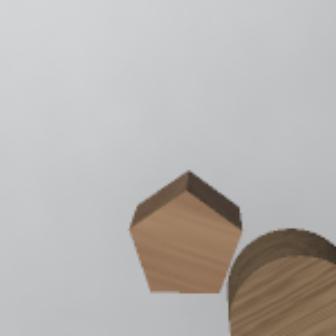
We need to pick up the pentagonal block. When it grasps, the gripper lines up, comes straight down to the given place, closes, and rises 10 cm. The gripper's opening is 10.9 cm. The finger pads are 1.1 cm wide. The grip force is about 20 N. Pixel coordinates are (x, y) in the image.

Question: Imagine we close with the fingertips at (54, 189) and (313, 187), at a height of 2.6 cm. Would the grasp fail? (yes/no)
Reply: yes
